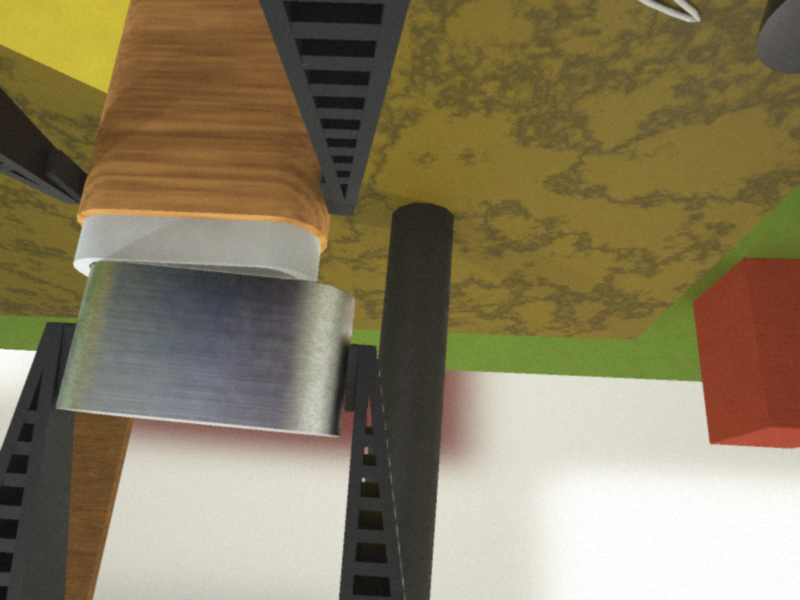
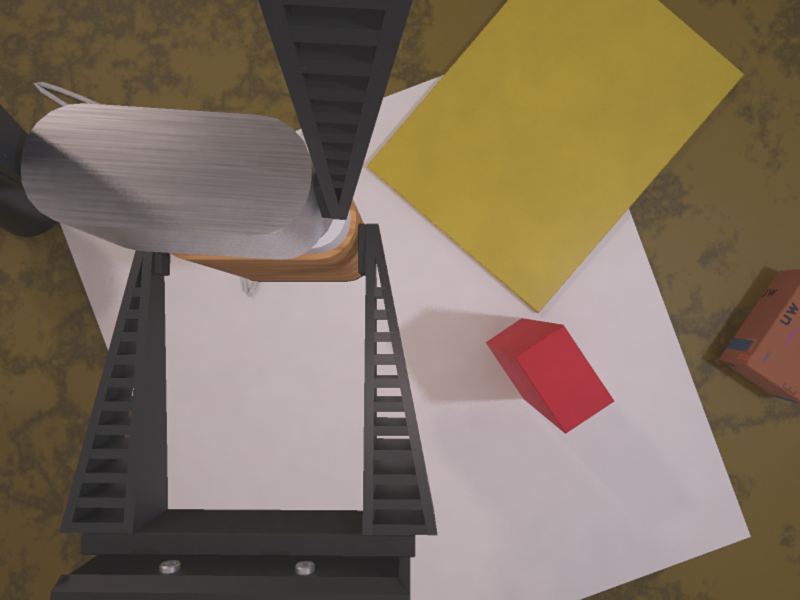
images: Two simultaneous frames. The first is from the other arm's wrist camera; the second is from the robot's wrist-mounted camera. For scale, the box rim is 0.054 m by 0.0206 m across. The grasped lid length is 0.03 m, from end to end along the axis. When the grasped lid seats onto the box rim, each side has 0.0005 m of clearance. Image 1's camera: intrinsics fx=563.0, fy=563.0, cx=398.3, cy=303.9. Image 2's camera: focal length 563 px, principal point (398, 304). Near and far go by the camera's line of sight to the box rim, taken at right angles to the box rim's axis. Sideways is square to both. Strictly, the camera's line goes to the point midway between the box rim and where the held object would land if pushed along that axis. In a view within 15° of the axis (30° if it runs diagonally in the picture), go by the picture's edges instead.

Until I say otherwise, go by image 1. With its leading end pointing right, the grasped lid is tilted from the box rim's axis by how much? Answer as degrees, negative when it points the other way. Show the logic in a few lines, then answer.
Leading end at (227, 287)
30 mm back along its center line: (203, 421)
If it were straight, that would be at (206, 421)
The difference has a component of 3.5 px left
At about 4.94 px/mm, that's 3.5 / 4.94 = 0.7 mm
Its tail end leans asin(0.7 / 30) = 1° that way, so its leading end points right
Answer: 1
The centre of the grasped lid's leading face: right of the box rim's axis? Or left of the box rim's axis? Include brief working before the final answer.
Leading end at (227, 287), box rim at (198, 278)
Gap along the axis ≈ 1.7 mm
Pushed straight on, it lands at (228, 280)
Its miss has a component of 30.4 px right
Scale that way ≈ 4.62 px/mm
Offset = 30.4 / 4.62 = 6.6 mm
Answer: Right
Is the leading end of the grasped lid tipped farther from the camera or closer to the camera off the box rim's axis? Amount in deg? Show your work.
If it were straight, the grasped lid would be seen about 73° from end-on
It's seen about 76° from end-on
Its tail end leans 76 - 73 = 3° farther from the camera, so its leading end points closer to the camera
Answer: Closer, 3°
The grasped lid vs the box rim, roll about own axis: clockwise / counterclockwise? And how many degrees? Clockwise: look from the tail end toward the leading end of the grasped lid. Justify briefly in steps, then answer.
Across its leading end, its midline runs from (99, 273) to (355, 300)
Matched to the box rim, that would run from (102, 276) to (354, 298)
So it's rolled about 3° clockwise
Answer: Clockwise, 3°
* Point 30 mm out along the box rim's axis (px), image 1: (175, 411)
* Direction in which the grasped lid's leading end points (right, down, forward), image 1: [0.09, -0.96, 0.26]
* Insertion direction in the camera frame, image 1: [0.05, -0.95, 0.30]
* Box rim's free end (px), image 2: (242, 209)
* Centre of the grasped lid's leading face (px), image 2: (213, 207)
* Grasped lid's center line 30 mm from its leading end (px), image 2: (167, 169)
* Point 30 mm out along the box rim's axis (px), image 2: (198, 178)
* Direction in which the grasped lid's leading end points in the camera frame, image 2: [-0.02, 0.08, 1.00]
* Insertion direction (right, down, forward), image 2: [0.02, 0.04, 1.00]
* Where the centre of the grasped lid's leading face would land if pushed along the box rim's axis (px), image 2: (215, 208)
